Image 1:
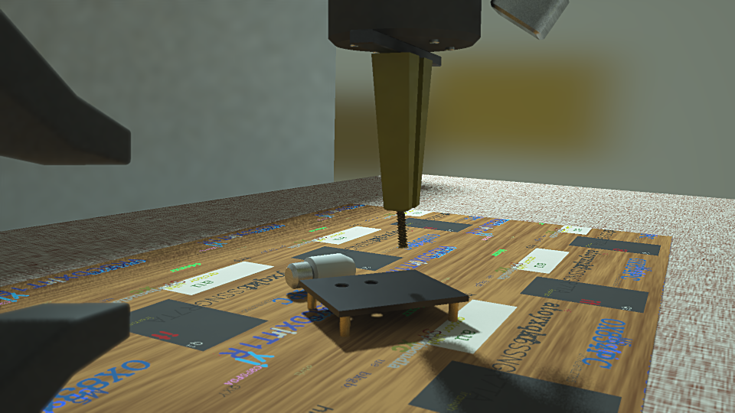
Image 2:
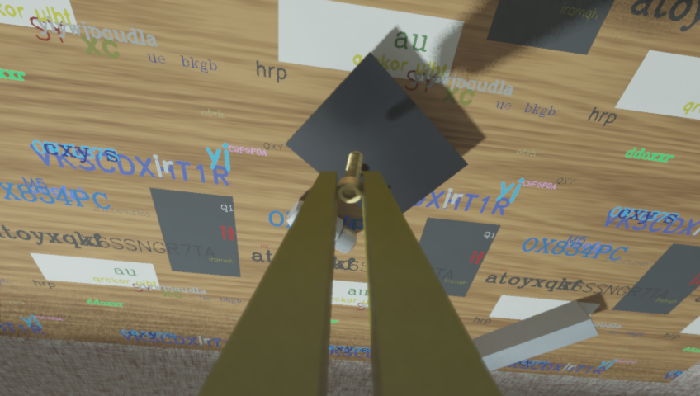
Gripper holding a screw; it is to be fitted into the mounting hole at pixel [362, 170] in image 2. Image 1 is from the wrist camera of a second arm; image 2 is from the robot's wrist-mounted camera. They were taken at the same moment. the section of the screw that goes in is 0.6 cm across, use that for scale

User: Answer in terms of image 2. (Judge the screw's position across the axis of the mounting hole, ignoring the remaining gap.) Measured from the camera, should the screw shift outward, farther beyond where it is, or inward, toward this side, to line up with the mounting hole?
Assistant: Outward
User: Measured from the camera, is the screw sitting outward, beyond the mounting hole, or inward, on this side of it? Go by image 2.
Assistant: Inward
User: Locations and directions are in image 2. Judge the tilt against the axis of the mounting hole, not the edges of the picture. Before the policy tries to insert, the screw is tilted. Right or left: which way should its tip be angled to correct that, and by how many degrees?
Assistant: Left, 7 degrees
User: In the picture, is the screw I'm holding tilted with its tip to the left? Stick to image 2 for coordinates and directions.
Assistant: No
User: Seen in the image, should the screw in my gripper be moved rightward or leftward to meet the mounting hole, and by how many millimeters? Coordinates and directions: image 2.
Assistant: Rightward, 2.6 mm
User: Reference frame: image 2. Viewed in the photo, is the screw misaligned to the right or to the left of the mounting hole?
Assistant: Left
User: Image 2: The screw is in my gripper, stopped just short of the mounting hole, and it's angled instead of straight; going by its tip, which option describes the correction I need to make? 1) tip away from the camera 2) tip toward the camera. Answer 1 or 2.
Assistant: 1
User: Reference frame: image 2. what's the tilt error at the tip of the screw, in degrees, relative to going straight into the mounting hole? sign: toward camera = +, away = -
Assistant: +7°
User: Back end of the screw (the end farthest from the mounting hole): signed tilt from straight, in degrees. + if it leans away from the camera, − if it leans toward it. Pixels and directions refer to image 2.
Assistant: 7°
